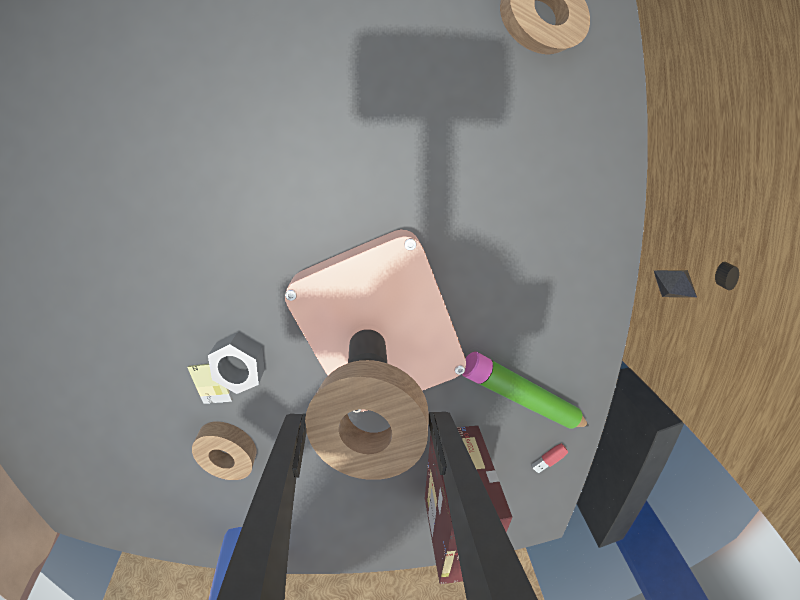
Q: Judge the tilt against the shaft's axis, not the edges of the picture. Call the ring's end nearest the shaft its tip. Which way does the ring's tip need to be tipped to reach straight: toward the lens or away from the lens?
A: Toward the lens, by 10°.
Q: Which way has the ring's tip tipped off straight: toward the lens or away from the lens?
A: Away from the lens, by 10°.
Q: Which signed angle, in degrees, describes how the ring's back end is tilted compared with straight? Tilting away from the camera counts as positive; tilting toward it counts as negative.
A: -10°
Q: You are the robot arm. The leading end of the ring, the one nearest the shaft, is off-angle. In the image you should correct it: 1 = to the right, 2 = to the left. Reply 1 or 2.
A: 2
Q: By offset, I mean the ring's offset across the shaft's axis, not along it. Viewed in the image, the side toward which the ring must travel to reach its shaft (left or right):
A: Left
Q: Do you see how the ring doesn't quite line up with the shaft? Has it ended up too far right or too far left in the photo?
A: It's ended up too far right.
